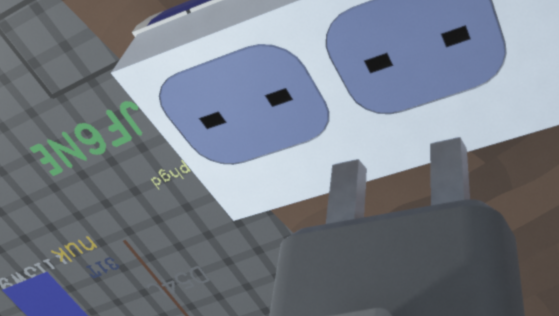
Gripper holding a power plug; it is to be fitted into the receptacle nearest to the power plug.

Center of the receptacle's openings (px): [416, 50]
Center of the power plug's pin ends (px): [397, 154]
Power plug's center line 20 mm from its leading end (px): [395, 245]
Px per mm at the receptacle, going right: 3.7
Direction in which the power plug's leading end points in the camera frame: [0.04, -0.78, 0.62]
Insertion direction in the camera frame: [0.00, -0.60, 0.80]
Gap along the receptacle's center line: 43.1 mm
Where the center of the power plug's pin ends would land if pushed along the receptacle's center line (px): [392, 46]

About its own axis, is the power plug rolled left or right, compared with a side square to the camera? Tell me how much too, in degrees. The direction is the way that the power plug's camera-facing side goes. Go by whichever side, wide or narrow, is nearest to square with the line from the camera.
24° left

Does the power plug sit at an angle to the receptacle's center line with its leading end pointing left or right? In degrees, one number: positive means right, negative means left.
4

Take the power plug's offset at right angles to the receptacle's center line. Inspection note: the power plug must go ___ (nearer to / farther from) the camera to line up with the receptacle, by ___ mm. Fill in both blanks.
Farther from, 1.8 mm

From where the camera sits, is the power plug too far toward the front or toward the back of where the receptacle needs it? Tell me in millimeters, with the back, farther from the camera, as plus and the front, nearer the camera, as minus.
-1.8 mm

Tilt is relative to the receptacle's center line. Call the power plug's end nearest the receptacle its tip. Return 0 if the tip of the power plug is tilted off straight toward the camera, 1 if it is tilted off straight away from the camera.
0

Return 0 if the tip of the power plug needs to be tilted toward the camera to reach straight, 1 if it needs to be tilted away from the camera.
1

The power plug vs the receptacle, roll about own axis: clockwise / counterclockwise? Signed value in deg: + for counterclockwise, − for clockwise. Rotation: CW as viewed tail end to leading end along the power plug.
2

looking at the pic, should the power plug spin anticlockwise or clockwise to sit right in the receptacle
clockwise
